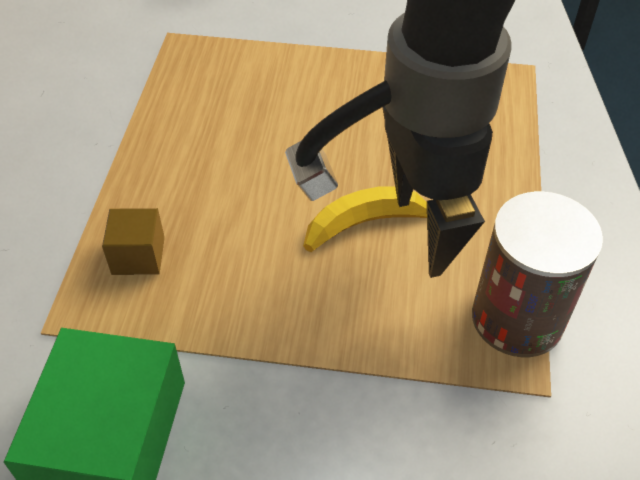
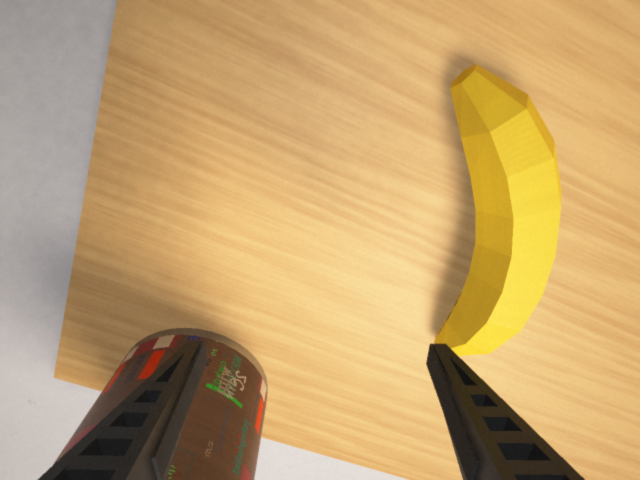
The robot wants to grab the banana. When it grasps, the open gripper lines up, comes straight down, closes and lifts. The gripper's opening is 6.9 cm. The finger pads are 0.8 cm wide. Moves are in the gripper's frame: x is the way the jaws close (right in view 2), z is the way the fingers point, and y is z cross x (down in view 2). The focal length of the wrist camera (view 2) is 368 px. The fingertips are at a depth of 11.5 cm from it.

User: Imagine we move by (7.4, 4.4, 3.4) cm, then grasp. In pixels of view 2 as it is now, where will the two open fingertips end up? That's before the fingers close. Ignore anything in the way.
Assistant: (405, 376) and (559, 377)

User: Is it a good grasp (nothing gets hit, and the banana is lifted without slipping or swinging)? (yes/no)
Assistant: no

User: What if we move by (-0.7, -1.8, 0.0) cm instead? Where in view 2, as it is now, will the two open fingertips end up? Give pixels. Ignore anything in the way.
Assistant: (174, 301) and (412, 304)

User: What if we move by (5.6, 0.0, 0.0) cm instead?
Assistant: (387, 353) and (608, 355)

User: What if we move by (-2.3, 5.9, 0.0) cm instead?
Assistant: (163, 470) and (345, 472)

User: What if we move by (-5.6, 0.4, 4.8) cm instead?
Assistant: (109, 278) and (269, 280)
